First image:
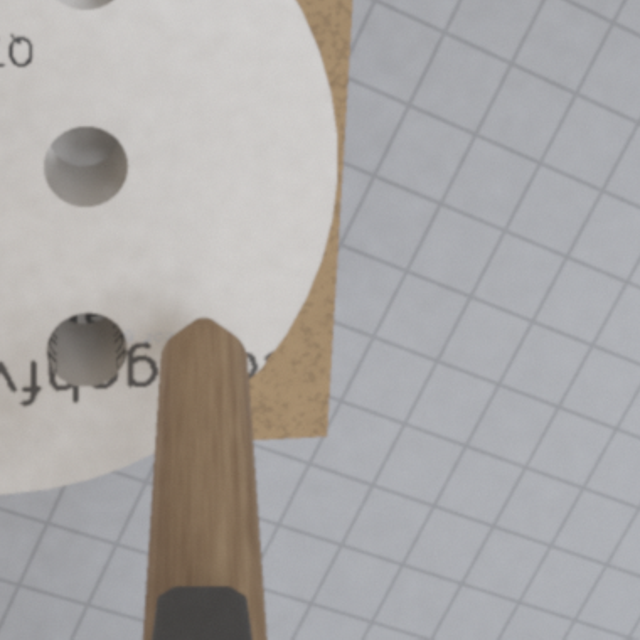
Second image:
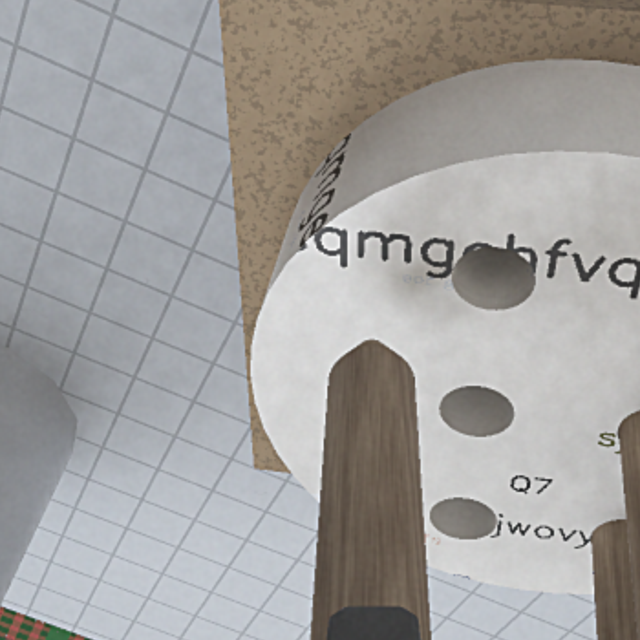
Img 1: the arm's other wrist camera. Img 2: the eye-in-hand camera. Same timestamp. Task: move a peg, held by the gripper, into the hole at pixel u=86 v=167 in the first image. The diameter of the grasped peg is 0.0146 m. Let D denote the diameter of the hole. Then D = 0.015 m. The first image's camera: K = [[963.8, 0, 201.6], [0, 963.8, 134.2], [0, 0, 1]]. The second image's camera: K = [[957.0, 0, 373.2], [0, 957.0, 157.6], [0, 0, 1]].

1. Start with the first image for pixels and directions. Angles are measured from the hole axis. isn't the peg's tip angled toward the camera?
yes

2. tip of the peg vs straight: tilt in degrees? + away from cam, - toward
-9°

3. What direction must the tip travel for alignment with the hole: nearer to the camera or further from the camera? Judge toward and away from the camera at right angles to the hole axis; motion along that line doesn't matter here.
nearer

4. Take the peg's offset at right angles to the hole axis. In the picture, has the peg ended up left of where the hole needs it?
No

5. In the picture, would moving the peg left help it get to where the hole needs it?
Yes

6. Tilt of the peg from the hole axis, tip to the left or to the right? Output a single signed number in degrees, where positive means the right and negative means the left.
10

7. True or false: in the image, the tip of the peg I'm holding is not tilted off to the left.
True

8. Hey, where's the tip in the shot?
(204, 330)

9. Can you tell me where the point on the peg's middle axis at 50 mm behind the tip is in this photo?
(204, 563)

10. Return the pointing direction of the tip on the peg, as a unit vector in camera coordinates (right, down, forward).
[0.00, -0.41, 0.91]

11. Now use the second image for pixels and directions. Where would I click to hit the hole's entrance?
(476, 411)

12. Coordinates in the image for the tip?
(371, 352)

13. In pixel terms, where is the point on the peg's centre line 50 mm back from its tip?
(371, 584)

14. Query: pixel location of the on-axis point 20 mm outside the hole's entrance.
(471, 497)

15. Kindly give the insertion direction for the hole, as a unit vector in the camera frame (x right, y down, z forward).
[0.13, -0.56, 0.82]

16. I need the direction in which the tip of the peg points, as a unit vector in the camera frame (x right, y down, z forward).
[0.00, -0.41, 0.91]

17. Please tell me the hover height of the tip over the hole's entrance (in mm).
12.4 mm

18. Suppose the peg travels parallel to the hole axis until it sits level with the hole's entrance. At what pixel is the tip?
(380, 303)

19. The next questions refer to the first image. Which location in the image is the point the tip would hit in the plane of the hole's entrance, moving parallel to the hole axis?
(194, 301)
